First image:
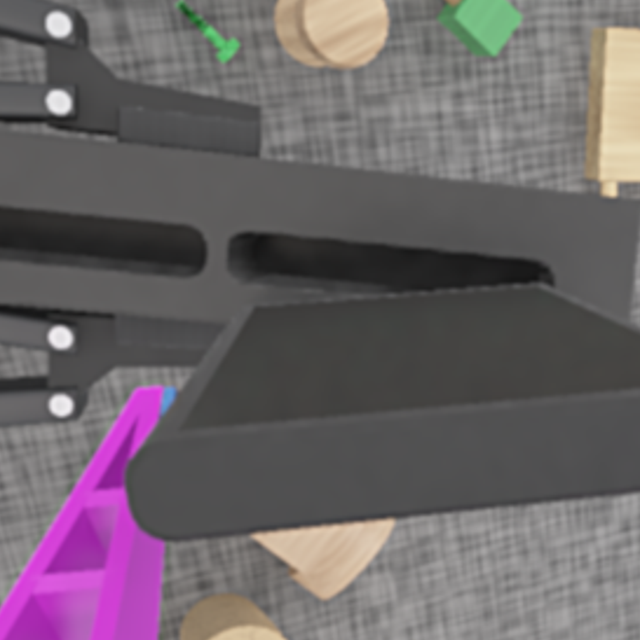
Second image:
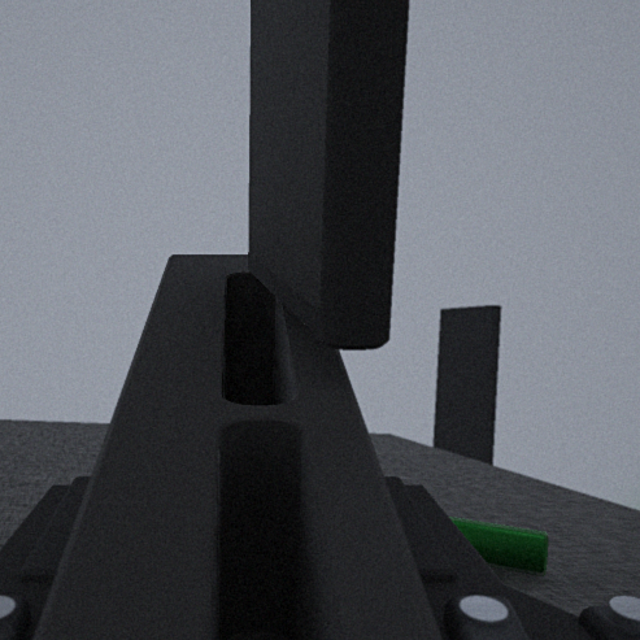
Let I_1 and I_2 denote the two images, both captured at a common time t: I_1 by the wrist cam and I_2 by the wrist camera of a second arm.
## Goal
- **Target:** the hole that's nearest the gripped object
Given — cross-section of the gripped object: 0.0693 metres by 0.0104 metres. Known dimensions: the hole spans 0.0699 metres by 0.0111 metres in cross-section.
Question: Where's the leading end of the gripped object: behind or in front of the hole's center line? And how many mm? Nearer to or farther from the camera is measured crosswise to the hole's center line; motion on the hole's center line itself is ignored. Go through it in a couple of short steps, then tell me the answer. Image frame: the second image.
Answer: Tip at (303, 301), hole at (254, 322)
Gap along the axis ≈ 3.4 mm
Pushed straight in, it lands at (303, 318)
Its miss has a component of 4.8 px away from the viewer
Scale that way ≈ 1.75 px/mm
Offset = 4.8 / 1.75 = 2.7 mm
Final answer: 2.7 mm behind
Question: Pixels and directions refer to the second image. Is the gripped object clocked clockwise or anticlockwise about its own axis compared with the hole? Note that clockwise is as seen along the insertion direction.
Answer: anticlockwise
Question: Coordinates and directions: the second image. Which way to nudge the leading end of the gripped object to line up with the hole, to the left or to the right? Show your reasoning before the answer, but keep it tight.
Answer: Tip at (303, 301), hole at (254, 322)
Gap along the axis ≈ 3.4 mm
Pushed straight in, it lands at (303, 318)
Its miss has a component of 48.8 px to the right
Scale that way ≈ 5.3 px/mm
Offset = 48.8 / 5.3 = 9.2 mm
Final answer: left
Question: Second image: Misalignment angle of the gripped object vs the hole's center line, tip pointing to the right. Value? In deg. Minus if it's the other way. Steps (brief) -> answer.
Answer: Tip at (303, 301)
50 mm back along its center line: (311, 17)
If it were straight, that would be at (312, 14)
The difference has a component of 0.0 px to the left
At about 5.95 px/mm, that's 0.0 / 5.95 = 0.0 mm
Its tail end leans asin(0.0 / 50) = 0° that way
Final answer: 0
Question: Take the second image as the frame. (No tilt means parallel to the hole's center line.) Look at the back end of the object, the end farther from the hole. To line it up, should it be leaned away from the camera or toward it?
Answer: Toward it
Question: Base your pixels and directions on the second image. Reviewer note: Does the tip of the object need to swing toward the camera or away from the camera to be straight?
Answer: The tip needs to swing 6° away from the camera.
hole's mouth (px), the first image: (392, 272)
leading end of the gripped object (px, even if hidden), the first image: (399, 318)
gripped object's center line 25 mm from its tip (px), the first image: (407, 332)
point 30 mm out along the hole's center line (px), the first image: (385, 280)
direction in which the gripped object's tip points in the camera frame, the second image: [-0.01, 0.97, 0.25]
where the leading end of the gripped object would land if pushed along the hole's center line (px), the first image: (399, 316)
